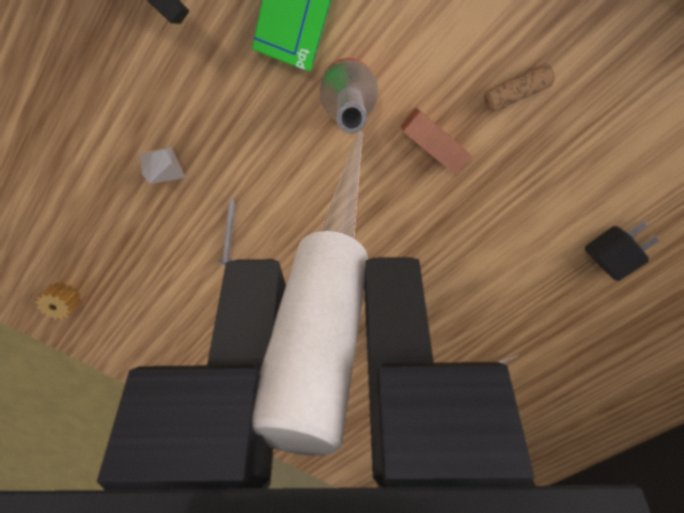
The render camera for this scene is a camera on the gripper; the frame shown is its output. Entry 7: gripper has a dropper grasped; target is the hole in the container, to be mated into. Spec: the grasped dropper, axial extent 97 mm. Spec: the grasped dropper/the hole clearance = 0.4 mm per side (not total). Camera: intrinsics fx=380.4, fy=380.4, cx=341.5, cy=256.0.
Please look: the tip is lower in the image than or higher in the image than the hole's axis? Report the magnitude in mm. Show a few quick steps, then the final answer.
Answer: Tip at (359, 133), hole at (351, 118)
Gap along the axis ≈ 69.6 mm
Pushed straight in, it lands at (354, 100)
Its miss has a component of 18.1 px toward the top of the picture
Scale that way ≈ 2.12 px/mm
Offset = 18.1 / 2.12 = 8.5 mm
Answer: Higher, 8.5 mm
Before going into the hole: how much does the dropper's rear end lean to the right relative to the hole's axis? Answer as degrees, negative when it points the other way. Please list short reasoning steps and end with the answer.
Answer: Tip at (359, 133)
50 mm back along its center line: (335, 241)
If it were straight, that would be at (369, 185)
The difference has a component of 32.0 px to the left
At about 4.23 px/mm, that's 32.0 / 4.23 = 7.6 mm
Its rear end leans asin(7.6 / 50) = 9° that way, so its tip points to the right
Answer: -9
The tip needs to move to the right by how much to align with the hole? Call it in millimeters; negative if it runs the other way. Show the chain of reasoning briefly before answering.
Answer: Tip at (359, 133), hole at (351, 118)
Gap along the axis ≈ 69.6 mm
Pushed straight in, it lands at (354, 100)
Its miss has a component of 2.2 px to the right
Scale that way ≈ 2.01 px/mm
Offset = 2.2 / 2.01 = 1.1 mm
Answer: -1.1
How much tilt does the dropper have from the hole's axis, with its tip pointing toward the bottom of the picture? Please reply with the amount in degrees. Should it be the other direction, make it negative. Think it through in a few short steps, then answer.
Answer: Tip at (359, 133)
50 mm back along its center line: (335, 241)
If it were straight, that would be at (369, 185)
The difference has a component of 61.2 px toward the bottom of the picture
At about 3.87 px/mm, that's 61.2 / 3.87 = 15.8 mm
Its rear end leans asin(15.8 / 50) = 18° that way, so its tip points toward the top of the picture
Answer: -18
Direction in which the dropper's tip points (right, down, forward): [0.15, -0.75, 0.64]
